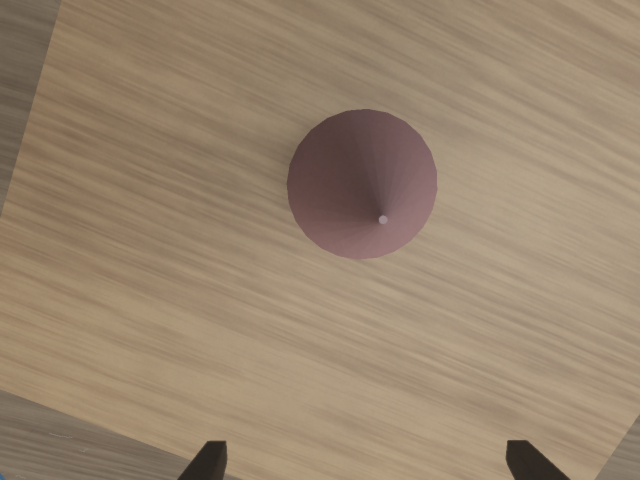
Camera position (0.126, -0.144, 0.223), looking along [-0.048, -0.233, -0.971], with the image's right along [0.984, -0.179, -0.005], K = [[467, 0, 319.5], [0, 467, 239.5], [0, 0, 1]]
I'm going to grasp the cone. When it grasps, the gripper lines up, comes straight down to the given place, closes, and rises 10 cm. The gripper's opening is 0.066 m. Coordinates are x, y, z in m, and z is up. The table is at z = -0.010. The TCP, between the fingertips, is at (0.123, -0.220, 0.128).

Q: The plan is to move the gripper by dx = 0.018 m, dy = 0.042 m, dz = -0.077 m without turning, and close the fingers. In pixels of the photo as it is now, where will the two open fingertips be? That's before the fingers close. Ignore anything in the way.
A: (288, 208) and (465, 207)

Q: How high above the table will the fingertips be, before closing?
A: 0.061 m

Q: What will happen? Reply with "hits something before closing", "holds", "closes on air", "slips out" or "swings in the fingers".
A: holds

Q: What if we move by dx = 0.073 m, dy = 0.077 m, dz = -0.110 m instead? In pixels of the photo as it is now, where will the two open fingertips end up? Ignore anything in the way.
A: (408, 91) and (565, 90)

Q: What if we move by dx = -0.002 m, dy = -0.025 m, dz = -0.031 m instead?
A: (259, 450) and (469, 449)

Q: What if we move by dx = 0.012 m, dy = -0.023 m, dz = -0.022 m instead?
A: (299, 461) and (525, 461)
